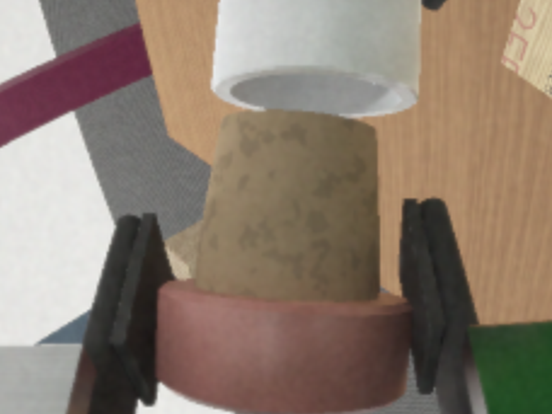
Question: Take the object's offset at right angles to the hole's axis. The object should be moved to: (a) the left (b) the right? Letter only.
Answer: b

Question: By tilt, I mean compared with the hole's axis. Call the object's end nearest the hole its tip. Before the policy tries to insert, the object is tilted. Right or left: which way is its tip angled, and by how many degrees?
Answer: Right, 1.5 degrees

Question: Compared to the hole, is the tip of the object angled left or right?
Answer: Right.

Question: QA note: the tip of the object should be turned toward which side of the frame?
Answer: Left

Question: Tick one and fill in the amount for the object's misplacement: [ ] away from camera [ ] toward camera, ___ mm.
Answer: Toward camera, 7.3 mm
